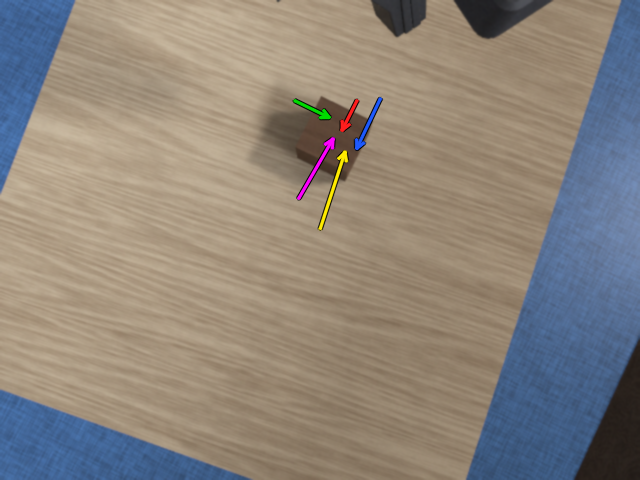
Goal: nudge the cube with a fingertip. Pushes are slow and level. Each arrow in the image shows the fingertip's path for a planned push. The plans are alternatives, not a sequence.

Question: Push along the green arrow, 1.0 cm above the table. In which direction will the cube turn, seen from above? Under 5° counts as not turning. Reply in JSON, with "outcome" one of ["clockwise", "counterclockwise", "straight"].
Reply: {"outcome": "clockwise"}

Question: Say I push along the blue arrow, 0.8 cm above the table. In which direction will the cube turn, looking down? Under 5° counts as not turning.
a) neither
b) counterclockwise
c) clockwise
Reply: c
